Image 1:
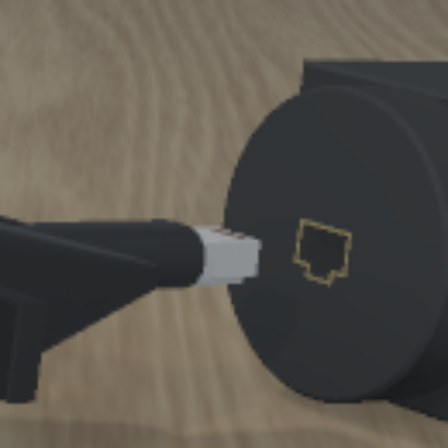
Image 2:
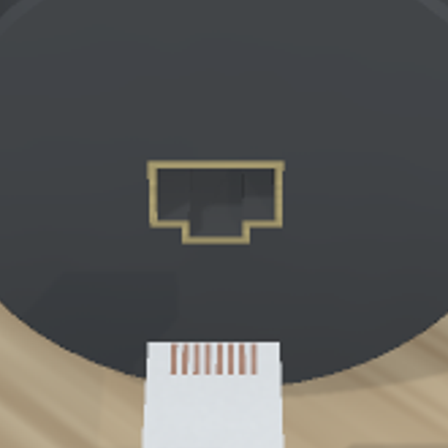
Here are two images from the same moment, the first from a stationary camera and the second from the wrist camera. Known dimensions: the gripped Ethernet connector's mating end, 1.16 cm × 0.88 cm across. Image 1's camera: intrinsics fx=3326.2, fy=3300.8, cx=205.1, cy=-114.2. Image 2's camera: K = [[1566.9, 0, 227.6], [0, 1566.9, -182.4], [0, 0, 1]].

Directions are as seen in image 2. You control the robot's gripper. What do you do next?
It's lined up and straight, so guide it straight in.
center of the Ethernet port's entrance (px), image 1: (322, 248)
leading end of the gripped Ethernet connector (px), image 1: (237, 251)
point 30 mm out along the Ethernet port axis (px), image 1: (207, 251)
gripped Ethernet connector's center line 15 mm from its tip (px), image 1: (177, 253)
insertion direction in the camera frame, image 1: [0.73, 0.05, 0.68]
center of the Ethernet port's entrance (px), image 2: (215, 194)
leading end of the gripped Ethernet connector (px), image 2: (214, 366)
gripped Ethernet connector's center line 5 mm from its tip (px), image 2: (213, 411)
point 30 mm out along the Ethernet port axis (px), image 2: (213, 436)
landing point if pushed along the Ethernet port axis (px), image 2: (215, 195)
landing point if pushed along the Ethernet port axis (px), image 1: (322, 248)
